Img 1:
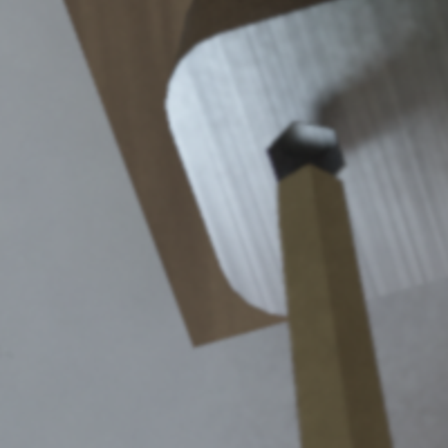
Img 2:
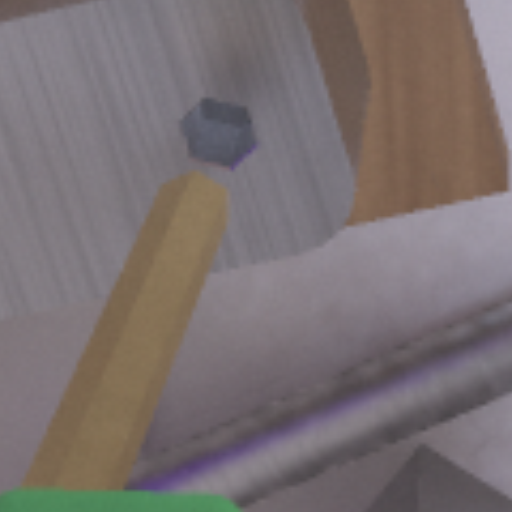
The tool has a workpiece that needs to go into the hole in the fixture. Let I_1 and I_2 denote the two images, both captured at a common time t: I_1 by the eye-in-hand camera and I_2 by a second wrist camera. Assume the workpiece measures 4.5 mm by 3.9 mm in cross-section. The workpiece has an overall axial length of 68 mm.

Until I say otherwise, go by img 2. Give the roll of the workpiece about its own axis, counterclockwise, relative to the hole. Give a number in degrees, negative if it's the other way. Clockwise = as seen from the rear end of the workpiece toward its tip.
-16
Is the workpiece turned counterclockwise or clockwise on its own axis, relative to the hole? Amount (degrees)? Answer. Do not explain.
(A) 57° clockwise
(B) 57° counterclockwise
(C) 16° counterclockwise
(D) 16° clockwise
D
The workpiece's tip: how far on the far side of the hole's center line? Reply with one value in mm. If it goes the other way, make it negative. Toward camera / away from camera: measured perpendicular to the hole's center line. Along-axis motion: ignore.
0
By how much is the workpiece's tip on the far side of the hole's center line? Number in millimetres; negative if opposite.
0
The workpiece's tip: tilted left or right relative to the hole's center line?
Right
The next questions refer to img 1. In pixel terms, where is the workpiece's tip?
(309, 197)
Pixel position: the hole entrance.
(306, 158)
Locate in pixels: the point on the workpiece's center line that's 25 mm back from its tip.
(340, 409)
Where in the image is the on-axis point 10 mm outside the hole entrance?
(304, 221)
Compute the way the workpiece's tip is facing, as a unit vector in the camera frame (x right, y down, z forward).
[-0.08, -0.36, 0.93]
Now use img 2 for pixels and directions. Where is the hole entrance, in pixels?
(218, 134)
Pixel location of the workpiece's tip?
(195, 201)
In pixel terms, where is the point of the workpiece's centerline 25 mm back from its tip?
(83, 463)
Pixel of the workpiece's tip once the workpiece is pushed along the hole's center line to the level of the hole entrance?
(213, 140)
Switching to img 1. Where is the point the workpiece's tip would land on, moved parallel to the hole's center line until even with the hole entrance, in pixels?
(310, 151)
